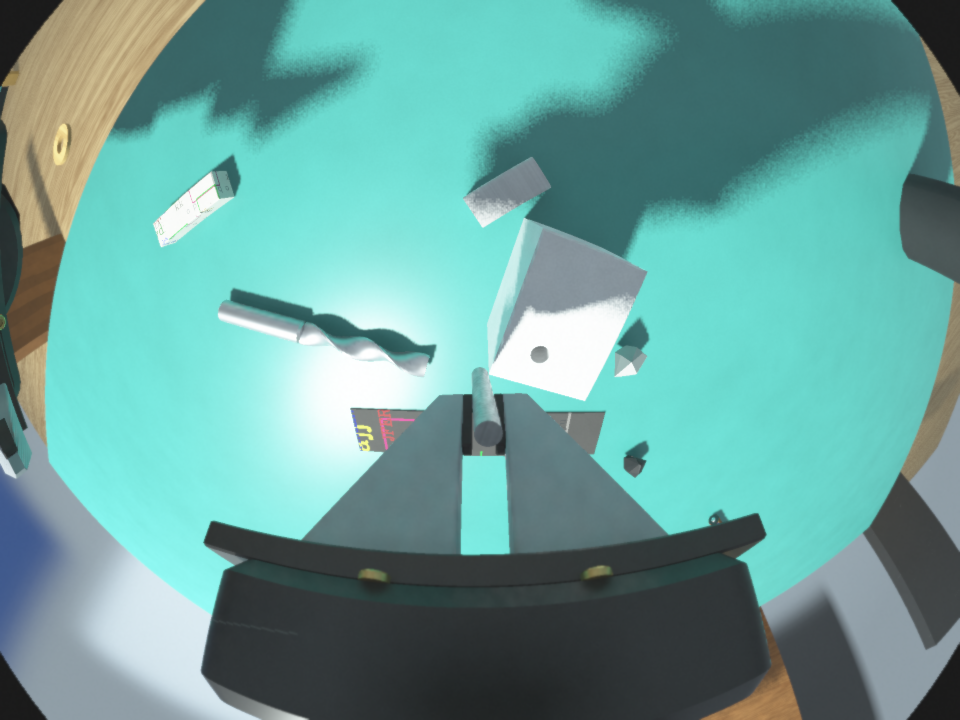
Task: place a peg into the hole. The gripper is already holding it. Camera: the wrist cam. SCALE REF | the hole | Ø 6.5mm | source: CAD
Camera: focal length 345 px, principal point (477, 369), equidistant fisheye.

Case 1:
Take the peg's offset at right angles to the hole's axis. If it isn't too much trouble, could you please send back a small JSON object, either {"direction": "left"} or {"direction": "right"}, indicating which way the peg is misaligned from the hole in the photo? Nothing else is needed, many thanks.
{"direction": "left"}
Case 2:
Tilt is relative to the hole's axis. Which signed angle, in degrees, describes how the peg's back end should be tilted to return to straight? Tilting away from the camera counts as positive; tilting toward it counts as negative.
+15°
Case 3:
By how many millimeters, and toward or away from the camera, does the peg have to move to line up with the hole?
1.6 mm toward the camera.
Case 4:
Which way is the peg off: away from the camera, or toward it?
away
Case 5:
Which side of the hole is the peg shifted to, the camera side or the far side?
The far side, 1.6 mm.
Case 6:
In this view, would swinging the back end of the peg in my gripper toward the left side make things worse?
No
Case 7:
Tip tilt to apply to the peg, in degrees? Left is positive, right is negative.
-5°
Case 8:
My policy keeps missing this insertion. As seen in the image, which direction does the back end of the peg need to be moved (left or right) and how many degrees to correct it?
Left, 5 degrees
